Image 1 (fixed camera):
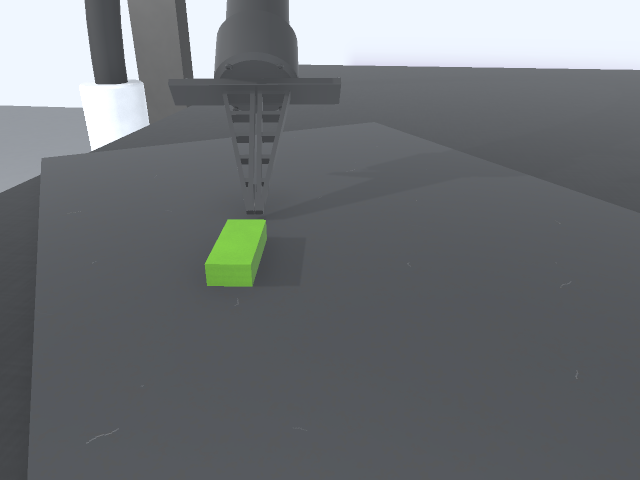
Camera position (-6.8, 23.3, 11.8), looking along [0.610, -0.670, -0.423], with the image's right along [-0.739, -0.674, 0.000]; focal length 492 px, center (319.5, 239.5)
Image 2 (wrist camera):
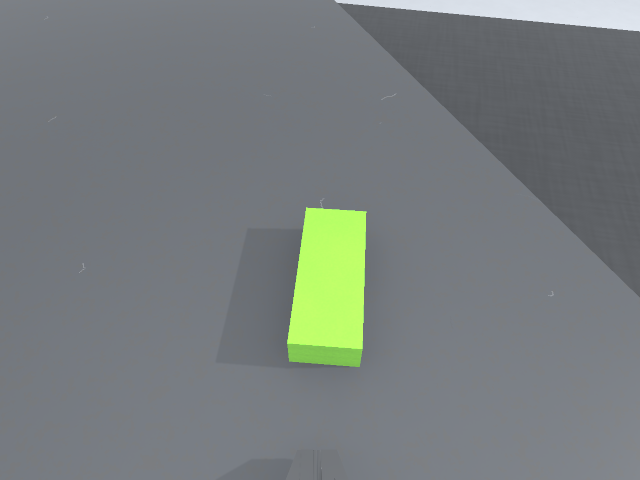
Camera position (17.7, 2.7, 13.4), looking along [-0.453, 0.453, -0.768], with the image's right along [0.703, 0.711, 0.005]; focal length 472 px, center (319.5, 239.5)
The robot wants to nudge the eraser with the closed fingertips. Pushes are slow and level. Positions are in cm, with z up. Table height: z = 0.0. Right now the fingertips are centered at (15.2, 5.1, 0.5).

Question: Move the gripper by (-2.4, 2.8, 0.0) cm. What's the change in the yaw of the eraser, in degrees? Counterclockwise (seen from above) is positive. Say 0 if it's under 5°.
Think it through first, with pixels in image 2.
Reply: The push goes from (317, 457) to (327, 331).
In image 2, it goes mostly up.
The center of mass is at (330, 280).
The push's line passes through the center of mass.
Pushing up, through the center of mass, slides it with almost no turn.
Answer: 0
